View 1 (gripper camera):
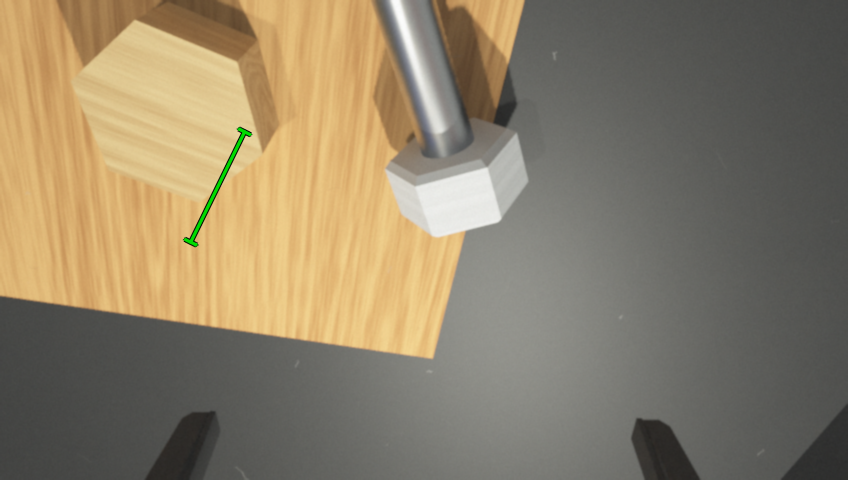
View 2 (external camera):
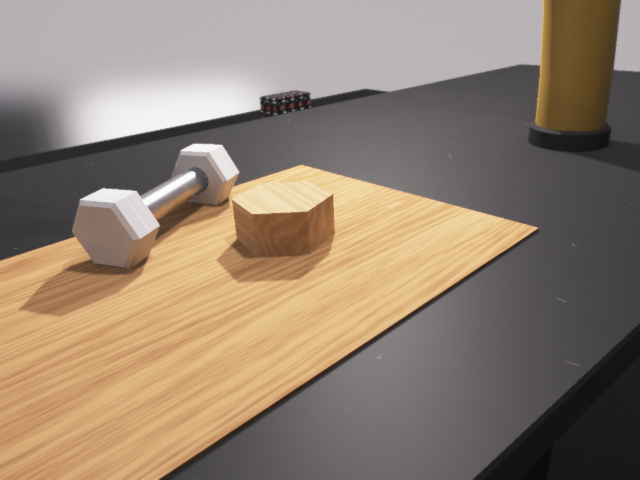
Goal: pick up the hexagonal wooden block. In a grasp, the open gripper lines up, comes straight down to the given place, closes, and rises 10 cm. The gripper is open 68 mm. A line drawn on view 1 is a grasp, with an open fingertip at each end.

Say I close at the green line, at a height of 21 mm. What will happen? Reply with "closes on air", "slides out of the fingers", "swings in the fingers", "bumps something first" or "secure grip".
bumps something first
